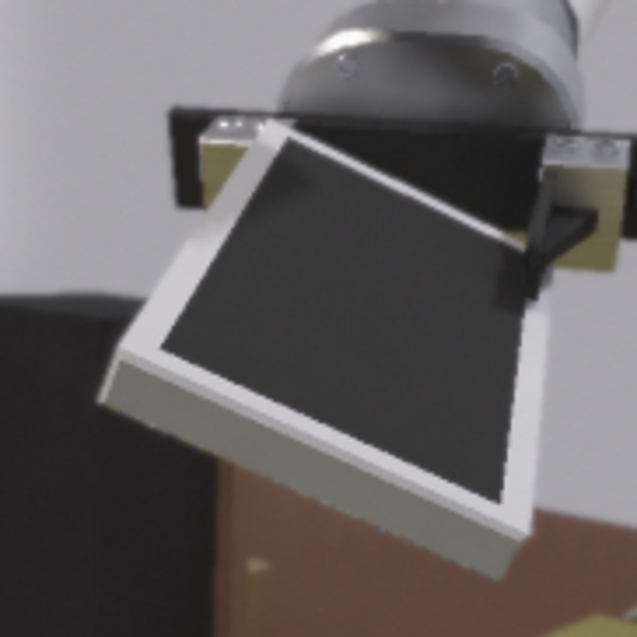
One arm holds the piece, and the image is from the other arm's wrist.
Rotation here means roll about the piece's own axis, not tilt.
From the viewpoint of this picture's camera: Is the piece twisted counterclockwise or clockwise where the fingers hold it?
clockwise

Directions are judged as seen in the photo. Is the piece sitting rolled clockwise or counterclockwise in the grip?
clockwise

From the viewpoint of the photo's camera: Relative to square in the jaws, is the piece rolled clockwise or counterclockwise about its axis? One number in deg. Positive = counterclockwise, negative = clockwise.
-24
